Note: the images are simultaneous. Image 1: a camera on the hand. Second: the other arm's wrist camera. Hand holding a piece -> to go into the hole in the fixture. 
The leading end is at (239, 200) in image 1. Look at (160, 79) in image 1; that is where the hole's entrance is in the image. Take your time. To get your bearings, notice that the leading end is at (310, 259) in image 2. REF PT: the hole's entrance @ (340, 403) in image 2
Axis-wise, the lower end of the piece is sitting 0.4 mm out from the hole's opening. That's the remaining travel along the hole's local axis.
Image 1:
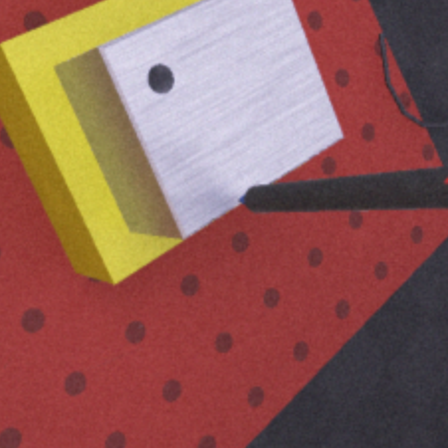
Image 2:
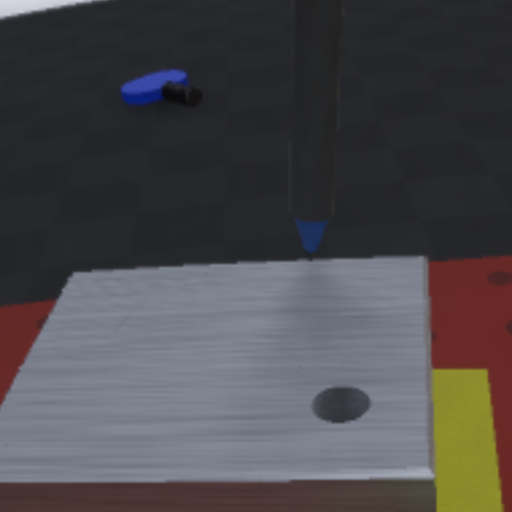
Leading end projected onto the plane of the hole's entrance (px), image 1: (238, 200)
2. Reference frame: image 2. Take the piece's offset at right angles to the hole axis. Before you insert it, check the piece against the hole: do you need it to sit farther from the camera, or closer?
Closer
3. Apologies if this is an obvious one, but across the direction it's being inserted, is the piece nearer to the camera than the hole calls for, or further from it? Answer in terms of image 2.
further
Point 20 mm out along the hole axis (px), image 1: (201, 68)
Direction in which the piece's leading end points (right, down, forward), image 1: [-0.34, 0.07, 0.94]
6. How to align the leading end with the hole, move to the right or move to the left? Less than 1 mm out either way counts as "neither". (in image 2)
Right
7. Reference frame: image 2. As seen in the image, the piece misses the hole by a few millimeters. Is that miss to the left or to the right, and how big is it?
To the left, 2.4 mm
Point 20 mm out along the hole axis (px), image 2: (329, 278)
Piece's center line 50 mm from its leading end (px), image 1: (344, 193)
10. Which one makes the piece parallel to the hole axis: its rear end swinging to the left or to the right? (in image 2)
Left
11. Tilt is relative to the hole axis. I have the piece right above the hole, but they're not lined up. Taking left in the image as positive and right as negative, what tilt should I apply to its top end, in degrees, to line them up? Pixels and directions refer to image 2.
5.7°
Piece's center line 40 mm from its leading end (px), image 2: (316, 47)
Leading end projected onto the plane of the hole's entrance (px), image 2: (310, 262)
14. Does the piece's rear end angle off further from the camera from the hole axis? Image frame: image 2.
No
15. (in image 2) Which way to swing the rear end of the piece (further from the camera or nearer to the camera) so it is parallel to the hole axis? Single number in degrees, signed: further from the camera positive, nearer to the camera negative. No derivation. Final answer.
7.4
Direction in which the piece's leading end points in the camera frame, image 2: [-0.06, 0.71, 0.71]
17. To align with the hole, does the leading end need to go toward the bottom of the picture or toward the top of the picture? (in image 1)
Up
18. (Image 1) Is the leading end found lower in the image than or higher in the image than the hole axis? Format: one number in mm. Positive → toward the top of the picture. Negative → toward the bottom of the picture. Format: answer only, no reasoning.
-35.0
